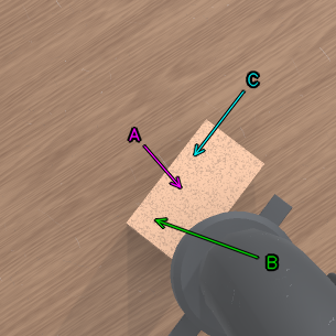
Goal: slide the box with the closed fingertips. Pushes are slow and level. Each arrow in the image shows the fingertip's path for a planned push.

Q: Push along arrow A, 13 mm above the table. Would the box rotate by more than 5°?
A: No.
